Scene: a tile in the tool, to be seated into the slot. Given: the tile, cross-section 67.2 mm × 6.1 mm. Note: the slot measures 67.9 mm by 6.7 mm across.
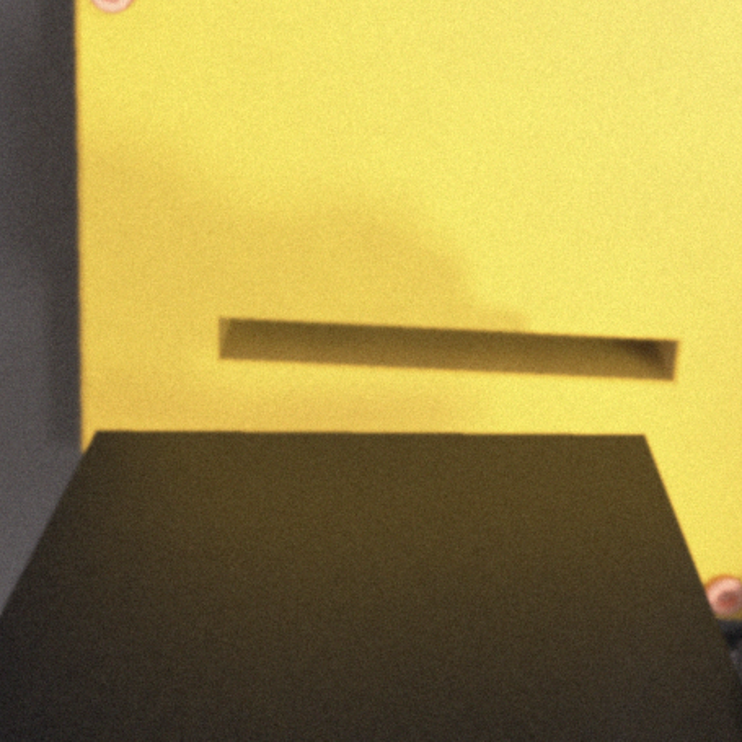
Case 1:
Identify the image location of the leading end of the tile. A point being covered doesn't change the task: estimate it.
x=369, y=453

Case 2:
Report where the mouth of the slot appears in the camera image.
x=447, y=351

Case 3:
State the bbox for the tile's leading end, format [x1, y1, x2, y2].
[96, 429, 644, 477]

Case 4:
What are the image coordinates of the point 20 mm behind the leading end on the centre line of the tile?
x=364, y=540

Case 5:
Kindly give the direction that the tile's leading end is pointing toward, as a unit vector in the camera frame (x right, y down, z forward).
[0.02, -0.26, 0.97]

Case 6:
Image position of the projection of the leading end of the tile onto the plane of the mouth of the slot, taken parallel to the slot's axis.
x=373, y=345

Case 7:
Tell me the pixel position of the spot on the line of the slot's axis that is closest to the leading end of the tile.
x=458, y=459

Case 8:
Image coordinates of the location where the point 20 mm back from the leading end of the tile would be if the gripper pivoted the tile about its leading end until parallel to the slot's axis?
x=366, y=543

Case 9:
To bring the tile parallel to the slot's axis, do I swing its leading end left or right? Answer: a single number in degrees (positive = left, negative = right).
1

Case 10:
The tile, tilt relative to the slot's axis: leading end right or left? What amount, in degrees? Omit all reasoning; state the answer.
1° right

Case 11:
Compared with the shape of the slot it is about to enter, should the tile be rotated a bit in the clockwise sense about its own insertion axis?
Yes

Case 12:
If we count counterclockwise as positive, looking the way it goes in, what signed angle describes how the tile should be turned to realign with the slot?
-3°

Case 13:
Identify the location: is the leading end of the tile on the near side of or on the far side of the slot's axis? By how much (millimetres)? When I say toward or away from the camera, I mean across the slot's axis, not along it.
1 mm to the near side

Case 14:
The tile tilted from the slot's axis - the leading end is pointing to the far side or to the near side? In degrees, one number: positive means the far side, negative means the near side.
1

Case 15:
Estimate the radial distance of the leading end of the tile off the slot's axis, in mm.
11
